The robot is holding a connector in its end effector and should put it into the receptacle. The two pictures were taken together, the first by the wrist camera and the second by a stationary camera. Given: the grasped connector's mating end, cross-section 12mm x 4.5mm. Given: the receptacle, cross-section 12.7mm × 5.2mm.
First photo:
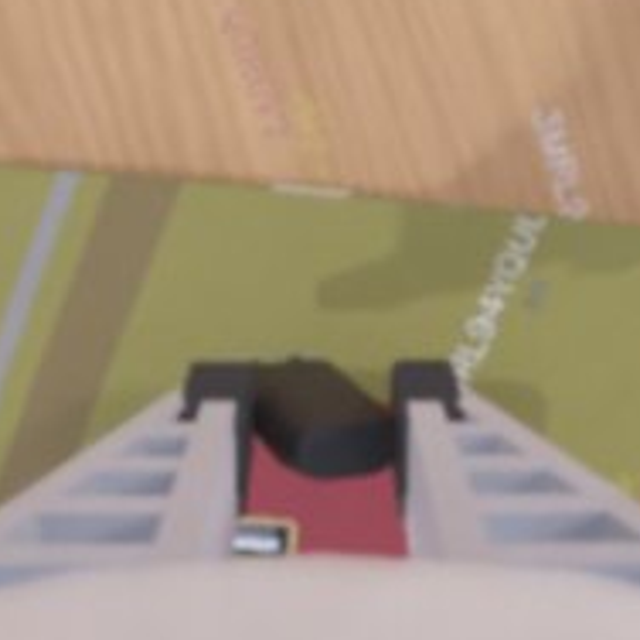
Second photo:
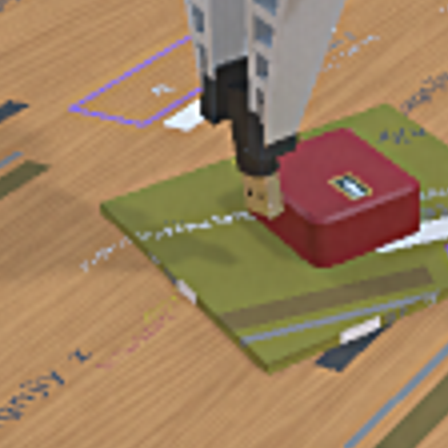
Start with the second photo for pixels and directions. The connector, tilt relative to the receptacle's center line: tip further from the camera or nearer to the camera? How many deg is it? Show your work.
If it were straight, the connector would be seen about 61° from end-on
It's seen about 68° from end-on
Its back end leans 68 - 61 = 7° further from the camera, so its tip points nearer to the camera
So: Nearer, 7 degrees

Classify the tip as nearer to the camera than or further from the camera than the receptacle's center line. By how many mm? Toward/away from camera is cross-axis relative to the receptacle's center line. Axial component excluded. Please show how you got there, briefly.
The second photo: tip at (265,210), receptacle at (351,186)
The first photo: tip at (264,366), receptacle at (244,540)
Let g be the gap along the axis, d the offset away from the second photo's camera, and s the offset to the right in the second photo
s ≈ -23.6 mm
In the second photo it looks -3.5 mm out along the axis: 0.88 g + 0.47 d + 0.01 s = -3.5
In the first photo it looks 7.2 mm across the axis (right is positive): 0.74 d - 0.67 s = 7.2
Solving: g = 2.5 mm, d = -11.6 mm
So: Nearer, 11.6 mm

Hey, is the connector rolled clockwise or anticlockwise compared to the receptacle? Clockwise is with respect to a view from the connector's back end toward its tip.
Anticlockwise

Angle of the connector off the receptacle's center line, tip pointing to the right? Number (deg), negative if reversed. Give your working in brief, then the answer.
Tip at (265,210)
30 mm back along its center line: (248,108)
If it were straight, that would be at (260,110)
The difference has a component of 12.1 px to the left
At about 3.8 px/mm, that's 12.1 / 3.8 = 3.2 mm
Its back end leans asin(3.2 / 30) = 6° that way, so its tip points to the right
So: 6
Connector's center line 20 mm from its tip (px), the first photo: (305,408)
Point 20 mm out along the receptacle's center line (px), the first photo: (258,604)
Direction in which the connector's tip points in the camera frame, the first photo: [-0.28, -0.28, 0.92]
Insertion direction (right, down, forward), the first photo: [-0.13, -0.32, 0.94]
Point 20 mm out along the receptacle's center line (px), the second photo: (348,122)
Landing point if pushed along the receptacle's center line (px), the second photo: (266,219)
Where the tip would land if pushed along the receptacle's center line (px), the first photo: (262,360)

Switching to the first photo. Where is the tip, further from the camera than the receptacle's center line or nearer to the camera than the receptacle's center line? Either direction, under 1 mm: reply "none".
Nearer

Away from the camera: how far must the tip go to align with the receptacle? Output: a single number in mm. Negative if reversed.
24.9
